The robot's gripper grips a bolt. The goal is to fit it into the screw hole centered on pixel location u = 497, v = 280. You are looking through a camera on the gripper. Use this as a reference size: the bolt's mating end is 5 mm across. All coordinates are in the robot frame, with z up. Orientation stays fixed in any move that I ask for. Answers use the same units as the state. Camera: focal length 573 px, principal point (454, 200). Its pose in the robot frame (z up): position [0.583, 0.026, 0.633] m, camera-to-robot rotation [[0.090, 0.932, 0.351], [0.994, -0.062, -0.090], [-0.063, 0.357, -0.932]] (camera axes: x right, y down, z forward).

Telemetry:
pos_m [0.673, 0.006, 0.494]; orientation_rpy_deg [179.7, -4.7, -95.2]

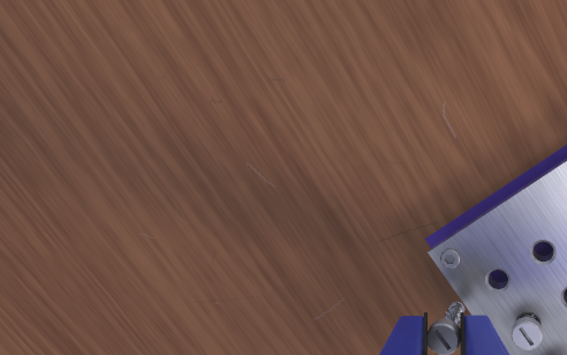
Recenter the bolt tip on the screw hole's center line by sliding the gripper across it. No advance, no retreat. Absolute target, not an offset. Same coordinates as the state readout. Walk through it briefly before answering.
Now at [0.673, 0.006, 0.494]
Move by [-0.007, 0.012, 0.000]
x: 0.673 - 0.007 = 0.666
y: 0.006 + 0.012 = 0.018
z: 0.494 + 0.000 = 0.494
Final answer: [0.666, 0.018, 0.494]
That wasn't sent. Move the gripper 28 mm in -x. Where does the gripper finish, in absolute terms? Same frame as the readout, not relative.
[0.645, 0.006, 0.494]
